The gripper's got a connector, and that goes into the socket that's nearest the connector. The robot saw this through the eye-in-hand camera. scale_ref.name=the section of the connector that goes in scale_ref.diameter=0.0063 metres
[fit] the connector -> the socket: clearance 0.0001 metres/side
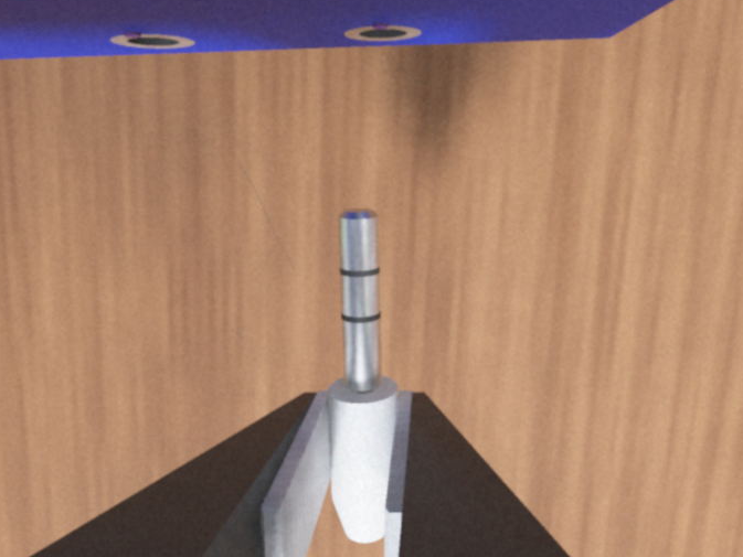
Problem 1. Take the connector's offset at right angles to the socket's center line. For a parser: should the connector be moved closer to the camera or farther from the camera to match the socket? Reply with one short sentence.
It should be moved closer to the camera.
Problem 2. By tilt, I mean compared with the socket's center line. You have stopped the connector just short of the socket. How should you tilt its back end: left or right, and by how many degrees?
Right, 1.7°
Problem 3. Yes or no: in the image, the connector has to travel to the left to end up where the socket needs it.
No
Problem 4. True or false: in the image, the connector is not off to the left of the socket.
False
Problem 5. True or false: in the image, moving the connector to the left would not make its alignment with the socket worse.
False
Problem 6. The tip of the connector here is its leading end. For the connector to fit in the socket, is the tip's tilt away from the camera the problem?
No
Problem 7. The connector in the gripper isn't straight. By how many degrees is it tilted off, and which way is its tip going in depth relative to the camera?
2.4°, tip toward the camera
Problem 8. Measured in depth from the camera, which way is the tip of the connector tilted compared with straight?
Toward the camera
